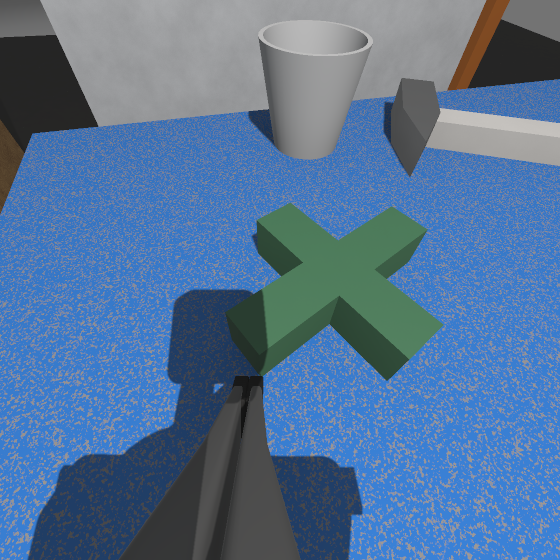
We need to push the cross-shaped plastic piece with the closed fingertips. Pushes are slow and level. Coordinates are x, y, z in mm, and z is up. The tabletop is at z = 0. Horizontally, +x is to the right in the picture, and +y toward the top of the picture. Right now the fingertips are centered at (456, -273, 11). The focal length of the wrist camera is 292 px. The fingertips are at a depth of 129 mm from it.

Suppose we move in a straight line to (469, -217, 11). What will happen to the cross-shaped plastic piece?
It slides, and turns clockwise by about 25° (seen from above).

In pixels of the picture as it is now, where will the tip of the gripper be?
(279, 289)

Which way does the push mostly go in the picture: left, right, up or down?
up

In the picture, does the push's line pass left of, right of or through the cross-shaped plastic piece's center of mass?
Left of it

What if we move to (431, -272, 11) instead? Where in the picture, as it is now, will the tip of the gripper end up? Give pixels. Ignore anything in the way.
(193, 390)

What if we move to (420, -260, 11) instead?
(173, 363)

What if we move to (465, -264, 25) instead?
(270, 362)

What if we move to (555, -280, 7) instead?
(471, 412)
